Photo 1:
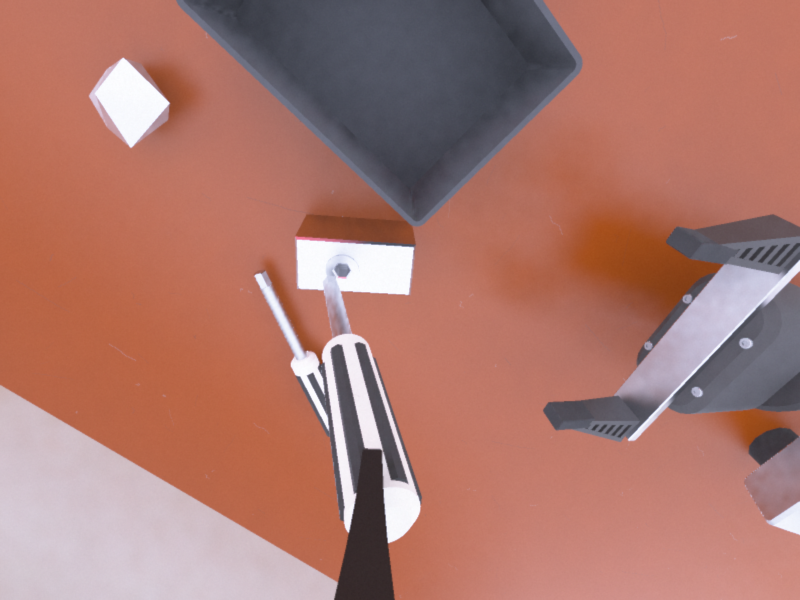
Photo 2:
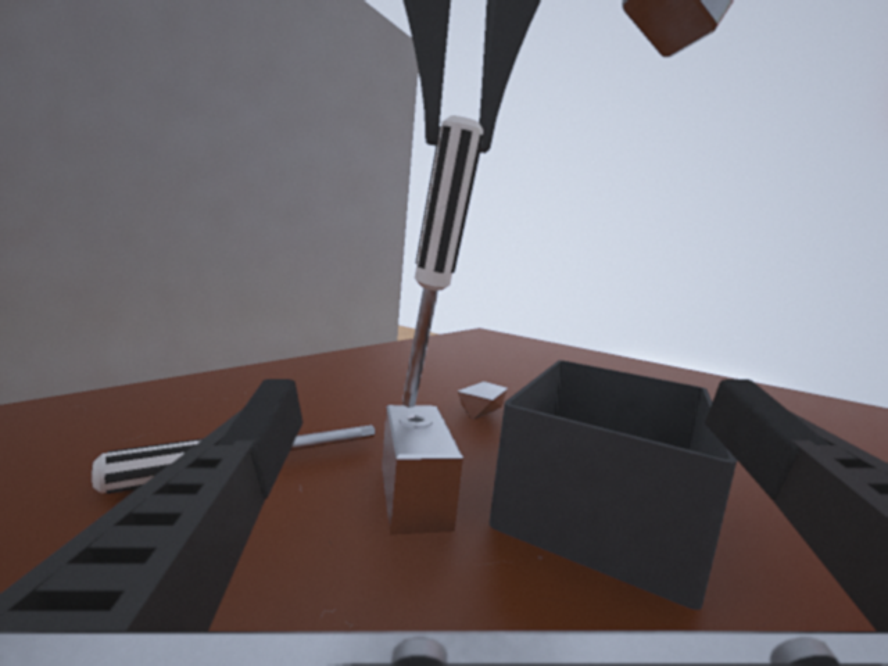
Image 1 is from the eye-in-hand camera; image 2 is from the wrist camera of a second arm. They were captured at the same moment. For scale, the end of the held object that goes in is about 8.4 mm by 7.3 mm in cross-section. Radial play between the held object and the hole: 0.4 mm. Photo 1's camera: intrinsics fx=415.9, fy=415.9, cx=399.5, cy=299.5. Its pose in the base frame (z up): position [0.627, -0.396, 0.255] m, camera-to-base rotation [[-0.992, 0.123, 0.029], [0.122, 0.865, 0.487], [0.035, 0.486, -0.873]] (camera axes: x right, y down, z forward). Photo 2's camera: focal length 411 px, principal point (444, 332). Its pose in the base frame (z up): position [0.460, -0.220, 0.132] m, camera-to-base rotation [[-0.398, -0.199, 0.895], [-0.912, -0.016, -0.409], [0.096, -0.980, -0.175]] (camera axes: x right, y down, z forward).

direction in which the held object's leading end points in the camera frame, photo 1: [-0.24, -0.43, 0.87]
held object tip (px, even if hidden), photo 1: (330, 281)
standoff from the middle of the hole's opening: 6.0 mm
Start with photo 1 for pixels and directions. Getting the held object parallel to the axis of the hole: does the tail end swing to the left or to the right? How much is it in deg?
10 degrees left
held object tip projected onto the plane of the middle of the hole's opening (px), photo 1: (331, 277)
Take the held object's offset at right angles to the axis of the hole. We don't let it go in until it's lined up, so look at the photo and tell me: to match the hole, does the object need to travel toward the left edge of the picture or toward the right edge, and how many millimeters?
Toward the right edge, 5.2 mm
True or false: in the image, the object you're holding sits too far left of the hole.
True
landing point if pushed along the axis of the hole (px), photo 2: (407, 414)
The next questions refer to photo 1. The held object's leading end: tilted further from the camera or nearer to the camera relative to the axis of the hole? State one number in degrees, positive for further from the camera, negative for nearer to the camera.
6
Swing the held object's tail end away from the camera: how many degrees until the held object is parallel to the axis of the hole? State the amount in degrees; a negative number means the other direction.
6
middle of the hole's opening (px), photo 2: (416, 418)
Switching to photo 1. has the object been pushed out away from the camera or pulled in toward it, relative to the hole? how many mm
pushed out away from the camera, 5.2 mm
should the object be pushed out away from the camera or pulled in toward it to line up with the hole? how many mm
pulled in toward the camera, 5.2 mm
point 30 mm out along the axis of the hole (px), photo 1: (337, 296)
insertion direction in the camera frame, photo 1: [-0.04, -0.49, 0.87]
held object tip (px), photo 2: (408, 404)
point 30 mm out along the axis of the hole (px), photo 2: (420, 367)
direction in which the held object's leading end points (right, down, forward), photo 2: [-0.20, 0.92, 0.35]
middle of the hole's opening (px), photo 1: (342, 271)
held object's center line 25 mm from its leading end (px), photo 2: (415, 365)
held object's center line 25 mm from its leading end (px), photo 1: (334, 301)
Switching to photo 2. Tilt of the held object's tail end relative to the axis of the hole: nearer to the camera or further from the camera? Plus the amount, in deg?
11 degrees nearer
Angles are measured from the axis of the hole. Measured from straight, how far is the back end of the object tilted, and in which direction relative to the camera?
11°, toward the camera
